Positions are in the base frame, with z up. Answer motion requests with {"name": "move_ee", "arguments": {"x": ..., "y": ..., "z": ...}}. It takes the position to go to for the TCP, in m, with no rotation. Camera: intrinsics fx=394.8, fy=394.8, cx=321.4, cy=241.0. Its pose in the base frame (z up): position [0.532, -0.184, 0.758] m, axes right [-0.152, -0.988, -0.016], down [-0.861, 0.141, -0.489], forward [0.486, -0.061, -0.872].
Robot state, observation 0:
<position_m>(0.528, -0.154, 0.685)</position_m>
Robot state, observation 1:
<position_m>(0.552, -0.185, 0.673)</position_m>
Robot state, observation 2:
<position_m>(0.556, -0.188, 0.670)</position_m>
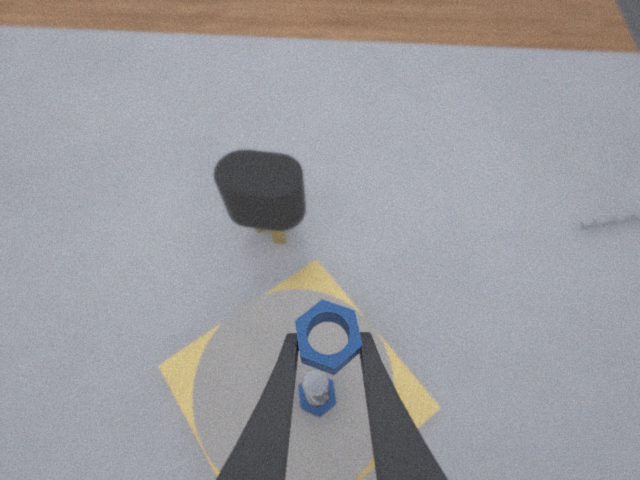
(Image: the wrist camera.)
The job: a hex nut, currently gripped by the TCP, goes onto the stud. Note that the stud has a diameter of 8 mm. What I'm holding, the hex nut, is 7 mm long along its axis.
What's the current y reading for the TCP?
-0.188 m

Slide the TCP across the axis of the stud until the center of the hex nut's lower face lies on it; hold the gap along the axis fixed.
{"name": "move_ee", "arguments": {"x": 0.555, "y": -0.184, "z": 0.670}}

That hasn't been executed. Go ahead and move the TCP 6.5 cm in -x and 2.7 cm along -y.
{"name": "move_ee", "arguments": {"x": 0.491, "y": -0.215, "z": 0.670}}

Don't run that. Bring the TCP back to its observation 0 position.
{"name": "move_ee", "arguments": {"x": 0.528, "y": -0.154, "z": 0.685}}
